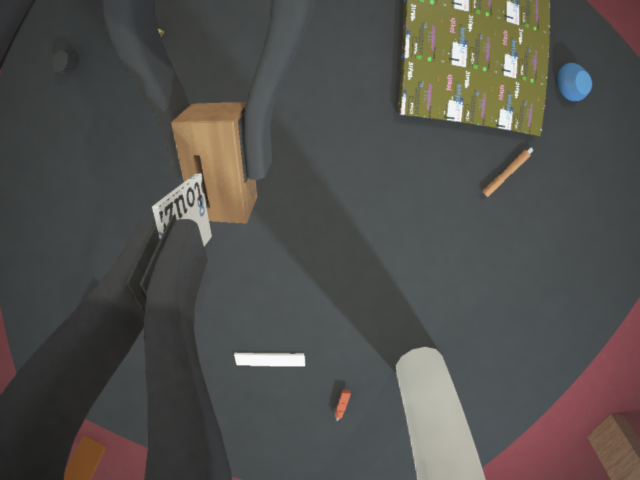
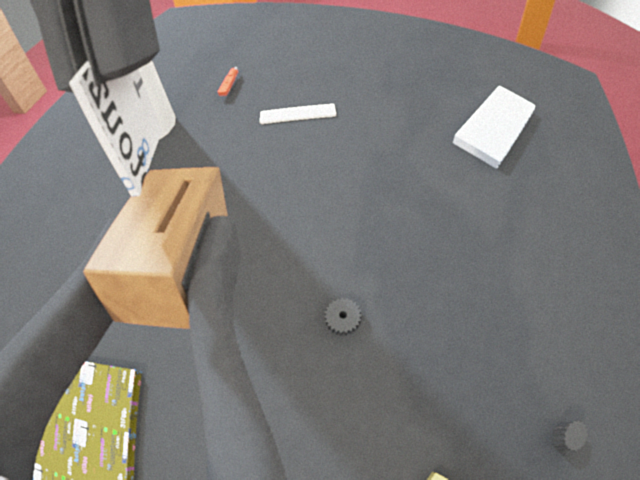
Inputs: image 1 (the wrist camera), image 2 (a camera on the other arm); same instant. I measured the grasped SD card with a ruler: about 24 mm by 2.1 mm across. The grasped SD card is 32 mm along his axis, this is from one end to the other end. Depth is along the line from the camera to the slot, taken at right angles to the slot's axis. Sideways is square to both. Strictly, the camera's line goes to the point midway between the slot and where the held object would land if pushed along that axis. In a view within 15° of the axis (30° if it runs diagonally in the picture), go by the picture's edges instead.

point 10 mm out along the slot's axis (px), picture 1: (192, 198)
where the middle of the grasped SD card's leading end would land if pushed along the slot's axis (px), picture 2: (159, 200)
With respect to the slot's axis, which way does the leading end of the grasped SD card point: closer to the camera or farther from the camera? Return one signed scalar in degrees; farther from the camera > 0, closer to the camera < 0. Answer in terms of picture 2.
13
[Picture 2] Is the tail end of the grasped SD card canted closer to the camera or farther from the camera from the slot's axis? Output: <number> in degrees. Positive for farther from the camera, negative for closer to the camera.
-13
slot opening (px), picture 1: (201, 183)
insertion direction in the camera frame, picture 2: [-0.02, 0.75, 0.66]
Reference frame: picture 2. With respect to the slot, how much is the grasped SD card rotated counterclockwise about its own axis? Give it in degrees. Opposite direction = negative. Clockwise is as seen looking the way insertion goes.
4
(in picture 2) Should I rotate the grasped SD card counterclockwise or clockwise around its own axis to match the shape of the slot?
clockwise
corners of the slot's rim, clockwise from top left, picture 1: (193, 156), (199, 156), (209, 209), (204, 209)
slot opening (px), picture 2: (174, 202)
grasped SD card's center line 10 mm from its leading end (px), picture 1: (193, 216)
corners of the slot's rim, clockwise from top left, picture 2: (184, 178), (192, 178), (163, 231), (154, 231)
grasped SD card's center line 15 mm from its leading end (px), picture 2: (126, 114)
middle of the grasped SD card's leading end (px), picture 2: (147, 160)
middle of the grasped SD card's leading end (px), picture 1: (203, 205)
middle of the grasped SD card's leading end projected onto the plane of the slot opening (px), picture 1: (214, 187)
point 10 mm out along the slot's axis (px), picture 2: (166, 169)
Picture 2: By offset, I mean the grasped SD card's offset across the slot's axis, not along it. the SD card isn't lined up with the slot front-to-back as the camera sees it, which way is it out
back, away from the camera
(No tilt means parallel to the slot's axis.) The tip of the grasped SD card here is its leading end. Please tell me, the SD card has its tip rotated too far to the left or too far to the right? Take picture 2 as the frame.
Too far to the right.
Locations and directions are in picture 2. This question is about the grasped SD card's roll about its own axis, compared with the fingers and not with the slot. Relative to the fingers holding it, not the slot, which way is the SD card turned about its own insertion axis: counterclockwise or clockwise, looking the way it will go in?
Counterclockwise
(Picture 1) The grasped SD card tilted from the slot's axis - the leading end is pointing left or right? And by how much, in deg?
8° right
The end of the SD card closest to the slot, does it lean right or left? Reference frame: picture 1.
It leans right.
